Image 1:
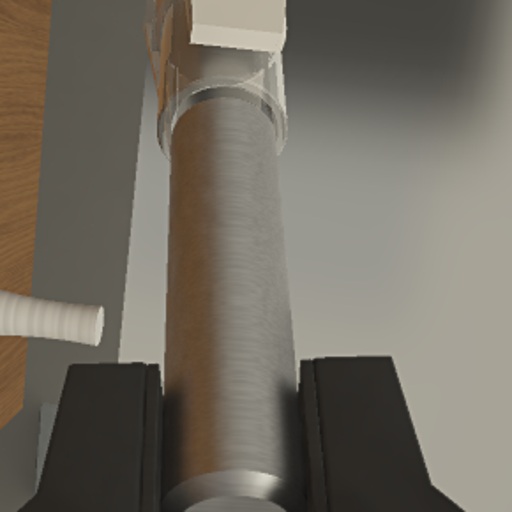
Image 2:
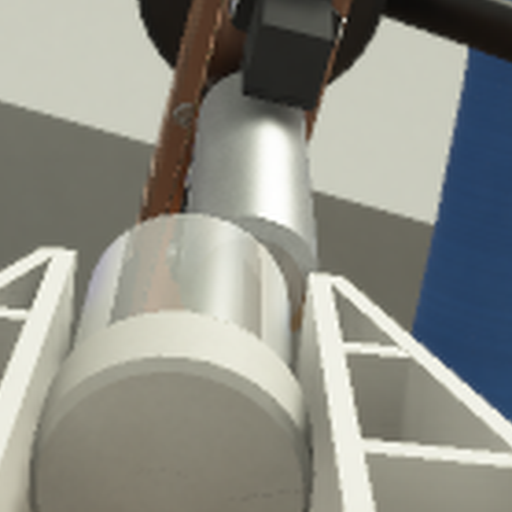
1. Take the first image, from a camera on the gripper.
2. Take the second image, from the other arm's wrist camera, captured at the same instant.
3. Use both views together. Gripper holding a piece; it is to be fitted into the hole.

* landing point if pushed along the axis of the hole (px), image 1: (222, 99)
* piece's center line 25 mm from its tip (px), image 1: (226, 236)
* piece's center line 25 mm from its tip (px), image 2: (249, 220)
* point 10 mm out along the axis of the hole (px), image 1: (222, 168)
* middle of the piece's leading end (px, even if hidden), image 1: (223, 134)
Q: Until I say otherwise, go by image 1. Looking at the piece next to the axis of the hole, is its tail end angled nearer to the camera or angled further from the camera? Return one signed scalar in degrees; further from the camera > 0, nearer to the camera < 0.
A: 0
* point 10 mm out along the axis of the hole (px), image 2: (190, 277)
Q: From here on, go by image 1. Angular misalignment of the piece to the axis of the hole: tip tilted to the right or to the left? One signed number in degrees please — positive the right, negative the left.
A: 0
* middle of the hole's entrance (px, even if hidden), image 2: (187, 307)
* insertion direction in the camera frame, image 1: [0.00, -0.75, 0.66]
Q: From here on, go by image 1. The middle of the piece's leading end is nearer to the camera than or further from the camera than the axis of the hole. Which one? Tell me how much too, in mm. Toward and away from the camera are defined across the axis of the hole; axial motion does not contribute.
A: 7.2 mm nearer
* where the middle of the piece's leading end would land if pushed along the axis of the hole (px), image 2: (248, 320)
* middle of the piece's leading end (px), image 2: (248, 288)
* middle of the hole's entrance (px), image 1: (222, 133)
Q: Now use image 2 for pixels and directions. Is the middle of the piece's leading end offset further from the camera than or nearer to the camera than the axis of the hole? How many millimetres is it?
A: 1.2 mm further
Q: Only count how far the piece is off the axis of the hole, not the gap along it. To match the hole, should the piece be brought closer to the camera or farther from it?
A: Closer
